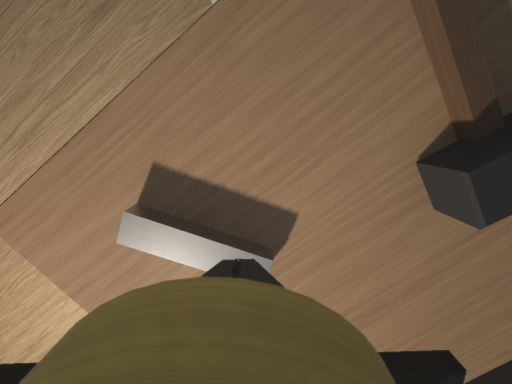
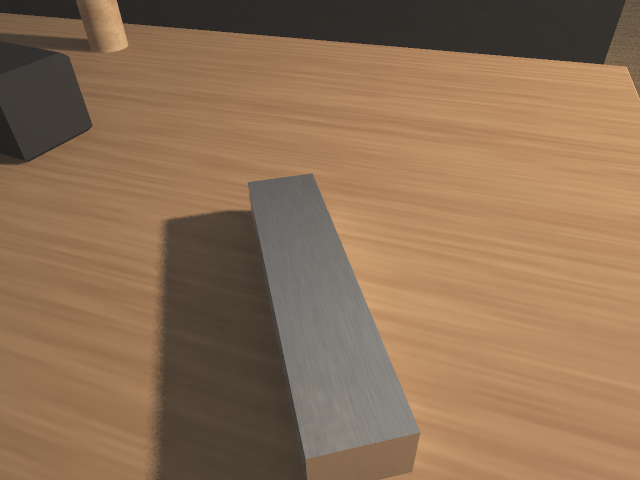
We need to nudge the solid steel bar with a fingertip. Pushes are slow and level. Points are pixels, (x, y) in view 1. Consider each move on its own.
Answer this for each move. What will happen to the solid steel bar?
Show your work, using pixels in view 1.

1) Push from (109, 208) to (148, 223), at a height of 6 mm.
Center of mass: (198, 246)
The line of the push goes through the center of mass.
That leaves almost no lever to turn it.
Answer: It slides along with almost no turn.

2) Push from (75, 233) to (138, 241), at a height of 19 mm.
Center of mass: (198, 246)
The line of the push goes through the center of mass.
That leaves almost no lever to turn it.
Answer: It slides along with almost no turn.

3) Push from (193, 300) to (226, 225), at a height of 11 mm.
Center of mass: (198, 246)
Looking along the push, its line passes 17 mm right of the center of mass.
Pushing on the right turns it counterclockwise.
Answer: It slides, and turns counterclockwise by about 35° (seen from above).

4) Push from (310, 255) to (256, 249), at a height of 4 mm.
Center of mass: (198, 246)
The line of the push goes through the center of mass.
That leaves almost no lever to turn it.
Answer: It slides along with almost no turn.
